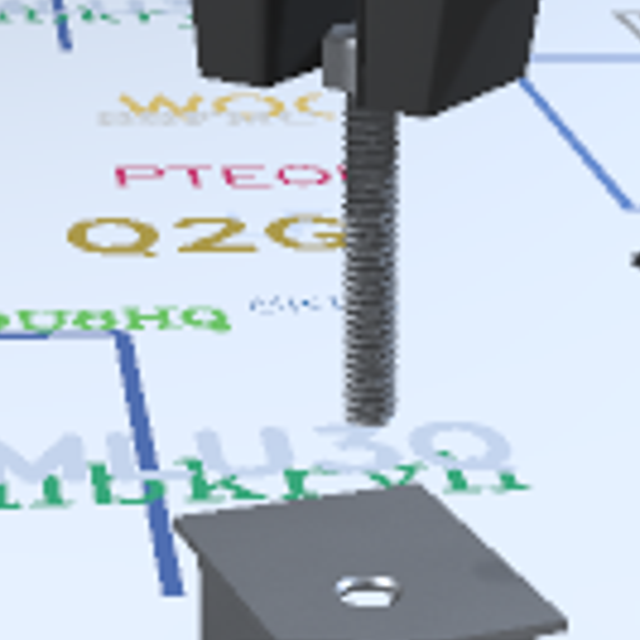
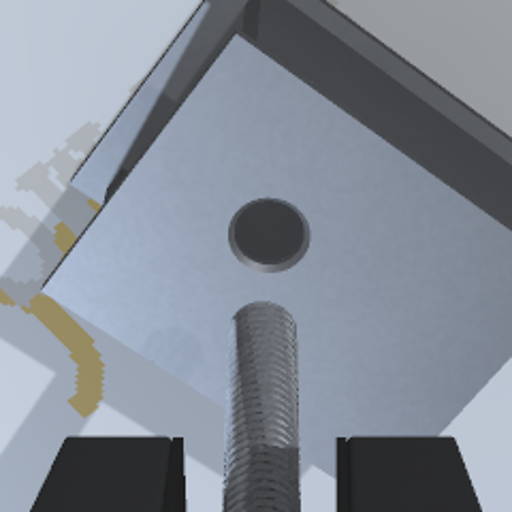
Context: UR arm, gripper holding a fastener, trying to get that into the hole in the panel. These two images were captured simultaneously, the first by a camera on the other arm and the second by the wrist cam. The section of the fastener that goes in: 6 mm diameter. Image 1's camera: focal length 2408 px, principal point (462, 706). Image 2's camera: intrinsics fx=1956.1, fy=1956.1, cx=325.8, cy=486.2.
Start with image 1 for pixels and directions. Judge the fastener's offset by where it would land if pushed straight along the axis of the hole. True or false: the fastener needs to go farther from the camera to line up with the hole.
True
